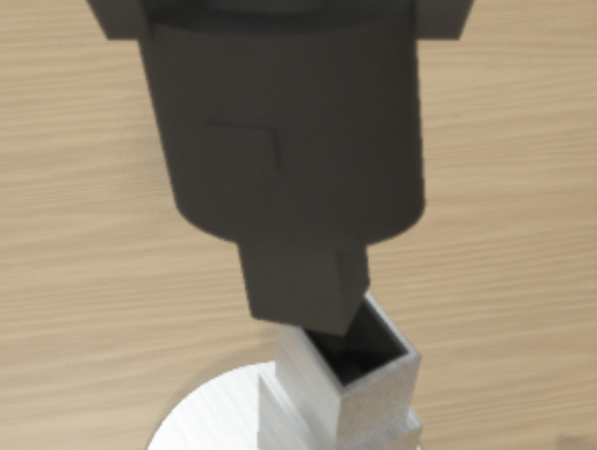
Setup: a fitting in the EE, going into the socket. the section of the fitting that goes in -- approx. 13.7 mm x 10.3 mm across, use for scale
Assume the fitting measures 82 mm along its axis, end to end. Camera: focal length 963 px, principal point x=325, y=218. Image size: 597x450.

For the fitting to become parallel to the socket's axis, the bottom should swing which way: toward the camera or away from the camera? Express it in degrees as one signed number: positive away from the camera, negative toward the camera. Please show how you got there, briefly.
Bottom at x=311, y=304
30 mm back along its center line: x=284, y=113
If it were straight, that would be at x=324, y=148
The difference has a component of 38.8 px away from the camera
At about 5.97 px/mm, that's 38.8 / 5.97 = 6.5 mm
Its upper end leans asin(6.5 / 30) = 13° that way, so its bottom points toward the camera
Answer: +13

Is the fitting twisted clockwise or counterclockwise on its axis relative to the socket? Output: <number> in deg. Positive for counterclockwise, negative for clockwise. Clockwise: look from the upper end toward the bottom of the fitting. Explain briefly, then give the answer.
Across its bottom, its midline runs from x=268, y=296 to x=356, y=312
Matched to the socket, that would run from x=288, y=280 to x=337, y=329
So it's rolled about 37° counterclockwise
Answer: +37

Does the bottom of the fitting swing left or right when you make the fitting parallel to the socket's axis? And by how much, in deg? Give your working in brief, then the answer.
Bottom at x=311, y=304
30 mm back along its center line: x=284, y=113
If it were straight, that would be at x=324, y=148
The difference has a component of 45.7 px left
At about 8.56 px/mm, that's 45.7 / 8.56 = 5.3 mm
Its upper end leans asin(5.3 / 30) = 10° that way, so its bottom points right
Answer: left, 10 deg

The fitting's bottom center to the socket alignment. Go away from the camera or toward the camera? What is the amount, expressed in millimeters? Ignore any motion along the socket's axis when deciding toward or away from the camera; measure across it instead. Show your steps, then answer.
Bottom at x=311, y=304, socket at x=348, y=332
Gap along the axis ≈ 11.1 mm
Pushed straight in, it lands at x=308, y=348
Its miss has a component of 21.0 px toward the camera
Scale that way ≈ 5.68 px/mm
Offset = 21.0 / 5.68 = 3.7 mm
Answer: away, 3.7 mm

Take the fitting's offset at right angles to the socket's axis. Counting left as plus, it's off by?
5.7 mm

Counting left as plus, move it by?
-5.7 mm
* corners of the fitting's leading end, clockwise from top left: x=282, y=275, x=367, y=289, x=343, y=335, x=254, y=319
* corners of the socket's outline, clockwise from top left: x=294, y=313, x=352, y=285, x=404, y=351, x=344, y=382
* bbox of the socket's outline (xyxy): [294, 285, 404, 382]
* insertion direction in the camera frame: [-0.06, 0.66, 0.75]
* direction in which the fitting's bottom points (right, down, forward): [0.10, 0.81, 0.58]
